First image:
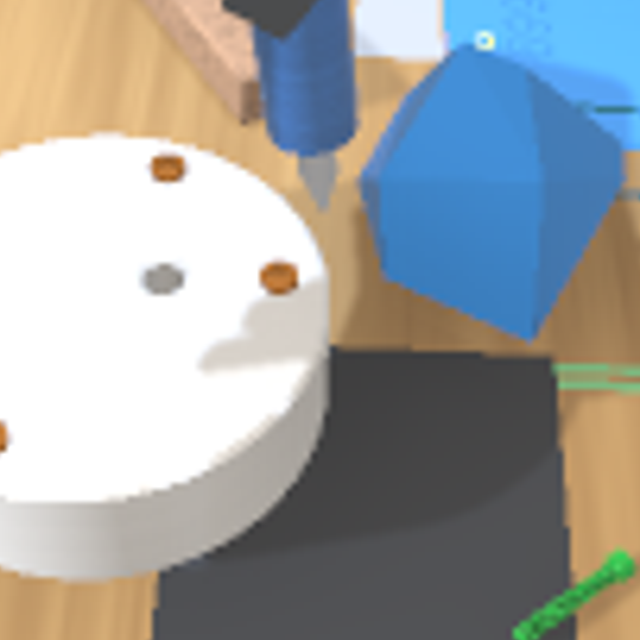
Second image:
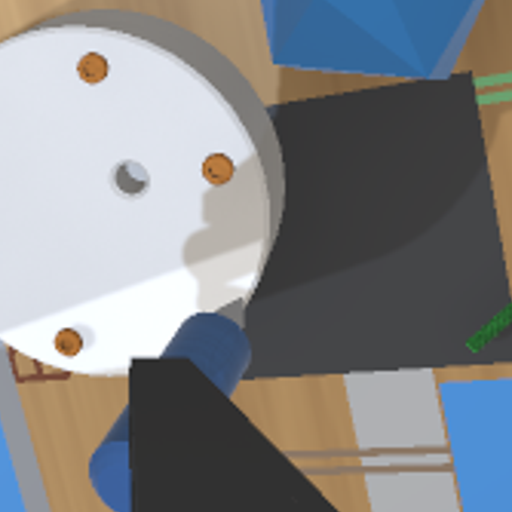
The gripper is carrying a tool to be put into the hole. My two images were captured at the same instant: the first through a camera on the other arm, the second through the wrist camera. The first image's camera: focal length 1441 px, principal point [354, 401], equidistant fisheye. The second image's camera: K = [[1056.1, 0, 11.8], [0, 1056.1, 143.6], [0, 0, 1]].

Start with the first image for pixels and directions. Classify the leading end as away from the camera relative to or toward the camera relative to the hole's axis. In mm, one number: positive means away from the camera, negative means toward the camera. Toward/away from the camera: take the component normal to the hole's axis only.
-16.8
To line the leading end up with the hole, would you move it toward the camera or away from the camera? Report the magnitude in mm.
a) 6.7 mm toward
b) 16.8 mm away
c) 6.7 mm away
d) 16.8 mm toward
b
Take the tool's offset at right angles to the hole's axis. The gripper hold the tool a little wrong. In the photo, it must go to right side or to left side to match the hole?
Left side
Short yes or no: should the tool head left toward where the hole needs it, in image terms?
Yes
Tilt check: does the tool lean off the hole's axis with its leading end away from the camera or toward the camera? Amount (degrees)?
Away, 2 degrees
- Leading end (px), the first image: [323, 210]
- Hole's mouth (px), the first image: [162, 275]
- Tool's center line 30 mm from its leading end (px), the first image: [301, 34]
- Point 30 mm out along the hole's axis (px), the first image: [150, 129]
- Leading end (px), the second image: [241, 299]
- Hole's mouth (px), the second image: [129, 180]
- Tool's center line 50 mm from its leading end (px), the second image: [133, 478]
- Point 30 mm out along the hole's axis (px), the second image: [82, 233]
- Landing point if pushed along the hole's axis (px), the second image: [268, 235]
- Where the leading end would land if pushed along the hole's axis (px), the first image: [317, 355]
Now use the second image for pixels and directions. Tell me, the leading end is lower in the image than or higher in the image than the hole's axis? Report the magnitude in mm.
Lower, 7.7 mm
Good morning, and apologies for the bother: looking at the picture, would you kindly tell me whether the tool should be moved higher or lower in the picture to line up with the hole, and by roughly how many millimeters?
Higher, by 7.7 mm
